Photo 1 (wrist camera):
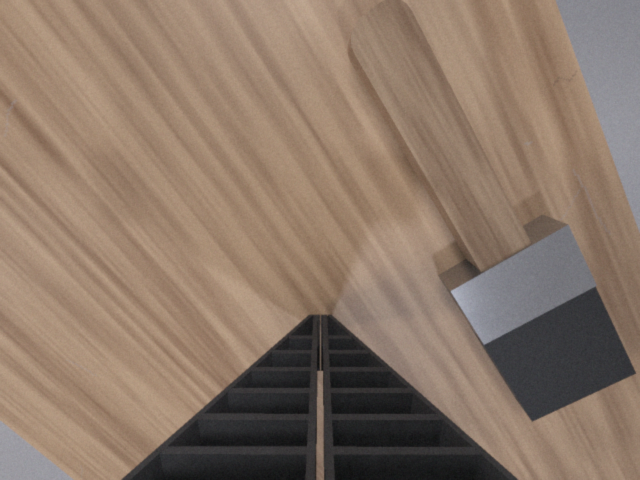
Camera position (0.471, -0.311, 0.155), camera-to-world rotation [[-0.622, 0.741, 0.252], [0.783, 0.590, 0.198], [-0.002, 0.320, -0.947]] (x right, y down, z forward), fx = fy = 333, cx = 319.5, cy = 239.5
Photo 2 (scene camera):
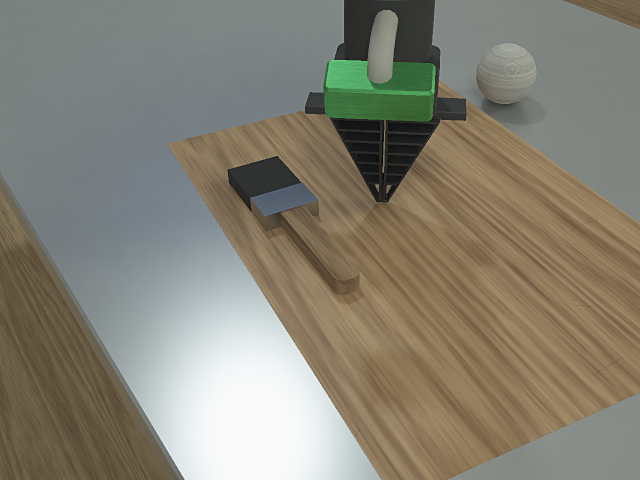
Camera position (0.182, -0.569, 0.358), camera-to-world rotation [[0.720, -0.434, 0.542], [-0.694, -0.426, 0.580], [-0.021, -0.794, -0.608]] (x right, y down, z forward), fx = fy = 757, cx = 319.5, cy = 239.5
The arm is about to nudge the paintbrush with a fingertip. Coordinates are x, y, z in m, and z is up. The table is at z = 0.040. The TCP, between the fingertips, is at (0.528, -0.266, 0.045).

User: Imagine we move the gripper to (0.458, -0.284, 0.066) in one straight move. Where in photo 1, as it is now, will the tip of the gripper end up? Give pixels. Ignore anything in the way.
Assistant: (434, 155)

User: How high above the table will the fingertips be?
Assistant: 0.026 m

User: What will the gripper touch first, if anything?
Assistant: Nothing
